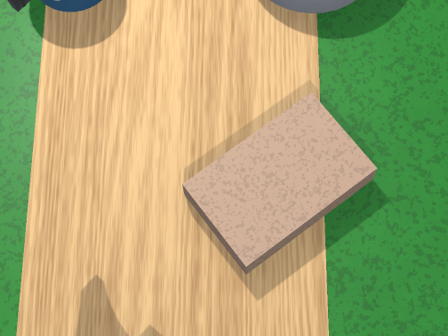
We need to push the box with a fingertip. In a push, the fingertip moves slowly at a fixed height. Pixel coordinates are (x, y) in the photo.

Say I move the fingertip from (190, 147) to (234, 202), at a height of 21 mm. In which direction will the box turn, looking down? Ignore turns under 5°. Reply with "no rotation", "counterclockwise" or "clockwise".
counterclockwise
